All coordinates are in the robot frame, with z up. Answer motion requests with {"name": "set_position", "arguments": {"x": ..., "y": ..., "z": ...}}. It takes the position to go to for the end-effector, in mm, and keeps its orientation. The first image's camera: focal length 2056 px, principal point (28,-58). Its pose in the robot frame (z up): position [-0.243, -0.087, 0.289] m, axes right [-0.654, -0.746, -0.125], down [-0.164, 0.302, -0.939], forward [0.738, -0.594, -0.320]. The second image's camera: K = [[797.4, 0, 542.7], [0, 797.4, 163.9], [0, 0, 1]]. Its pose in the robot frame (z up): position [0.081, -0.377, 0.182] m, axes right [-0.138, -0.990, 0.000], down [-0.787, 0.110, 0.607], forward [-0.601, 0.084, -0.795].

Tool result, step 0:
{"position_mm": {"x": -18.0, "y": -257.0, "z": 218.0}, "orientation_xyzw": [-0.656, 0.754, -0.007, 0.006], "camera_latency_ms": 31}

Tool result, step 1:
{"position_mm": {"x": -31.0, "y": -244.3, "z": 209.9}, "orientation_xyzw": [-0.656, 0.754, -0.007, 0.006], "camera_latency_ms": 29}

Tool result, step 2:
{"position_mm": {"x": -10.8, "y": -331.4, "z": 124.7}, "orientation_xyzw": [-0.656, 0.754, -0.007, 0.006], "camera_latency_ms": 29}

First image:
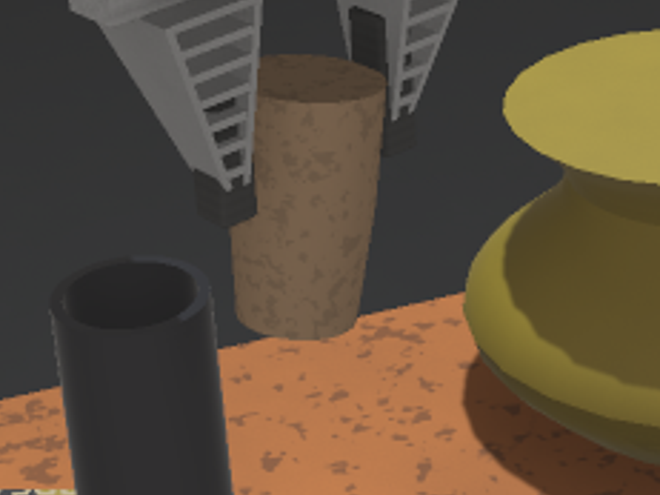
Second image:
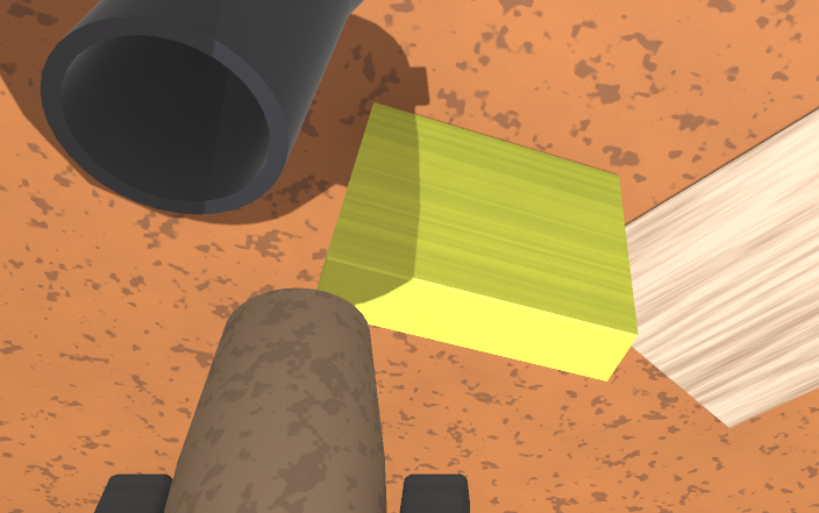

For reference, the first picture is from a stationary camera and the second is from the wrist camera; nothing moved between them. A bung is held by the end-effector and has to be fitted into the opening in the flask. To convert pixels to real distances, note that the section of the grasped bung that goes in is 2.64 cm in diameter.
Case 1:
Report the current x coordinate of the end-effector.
-10.8 mm
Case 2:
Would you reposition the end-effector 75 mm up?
{"name": "set_position", "arguments": {"x": -10.8, "y": -331.4, "z": 199.7}}
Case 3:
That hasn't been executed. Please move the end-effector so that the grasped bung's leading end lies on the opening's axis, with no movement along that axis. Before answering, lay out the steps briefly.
Now at {"x": -10.8, "y": -331.4, "z": 124.7}
Move by {"x": 37.9, "y": 6.7, "z": 0.0}
x: -10.8 + 37.9 = 27.1
y: -331.4 + 6.7 = -324.7
z: 124.7 + 0.0 = 124.7
So: {"name": "set_position", "arguments": {"x": 27.1, "y": -324.7, "z": 124.7}}
